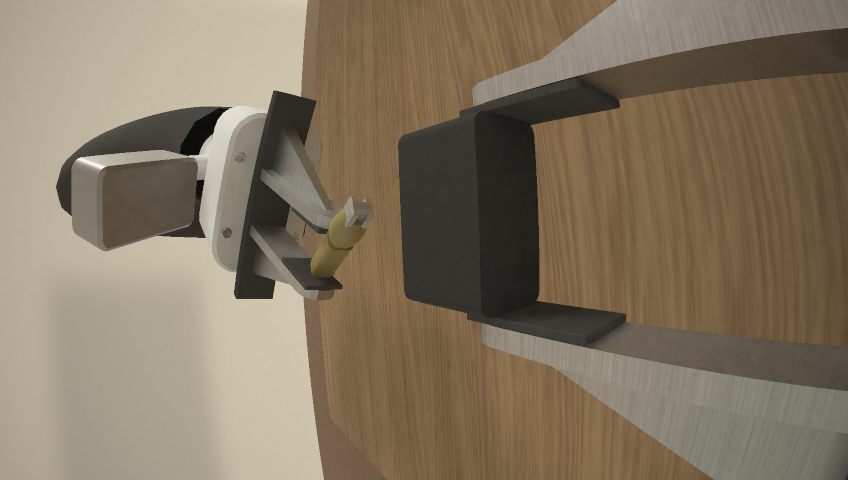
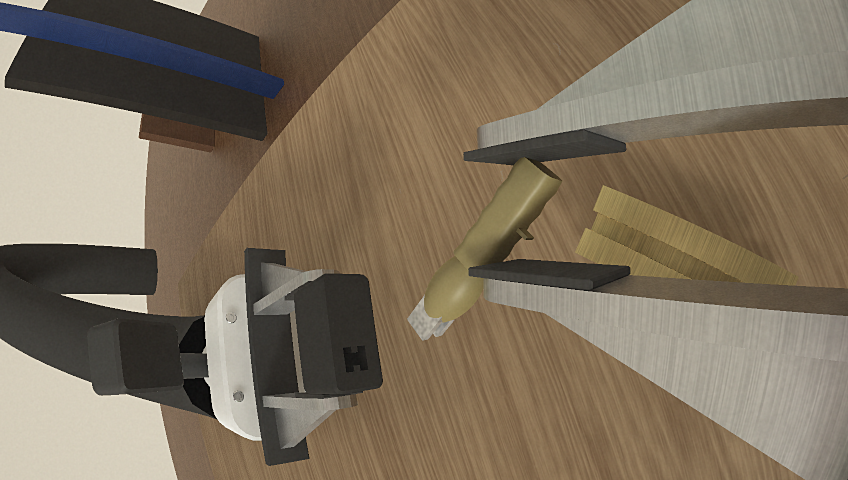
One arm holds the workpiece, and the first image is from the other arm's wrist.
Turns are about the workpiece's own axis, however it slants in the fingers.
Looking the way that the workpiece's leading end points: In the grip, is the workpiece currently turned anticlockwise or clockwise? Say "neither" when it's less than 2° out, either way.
Clockwise
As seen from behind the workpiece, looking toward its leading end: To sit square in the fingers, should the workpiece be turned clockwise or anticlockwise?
Anticlockwise
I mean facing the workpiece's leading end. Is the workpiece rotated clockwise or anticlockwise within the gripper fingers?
Anticlockwise
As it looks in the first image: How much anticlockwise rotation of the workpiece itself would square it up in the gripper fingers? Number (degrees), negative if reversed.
-7
